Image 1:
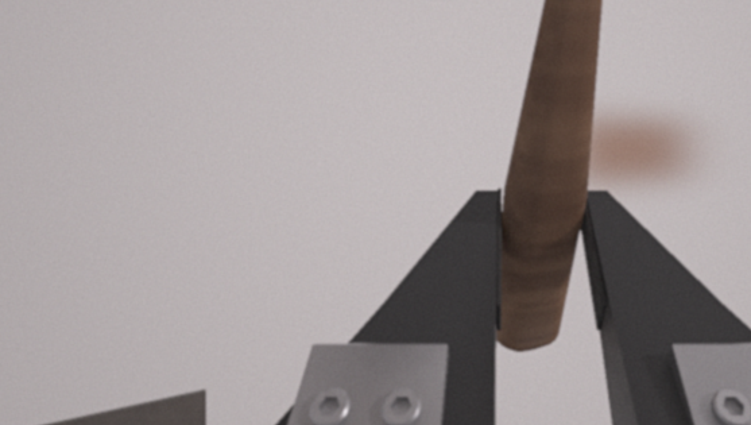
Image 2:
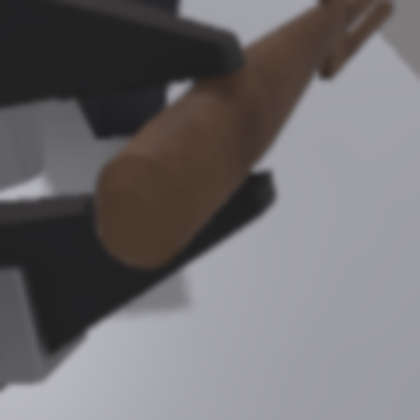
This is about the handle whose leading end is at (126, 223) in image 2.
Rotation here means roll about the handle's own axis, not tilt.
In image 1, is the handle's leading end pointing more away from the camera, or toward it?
Away
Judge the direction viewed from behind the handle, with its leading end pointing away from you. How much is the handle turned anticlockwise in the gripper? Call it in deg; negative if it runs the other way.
14
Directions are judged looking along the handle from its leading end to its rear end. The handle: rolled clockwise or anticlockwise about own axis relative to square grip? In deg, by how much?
14 degrees clockwise
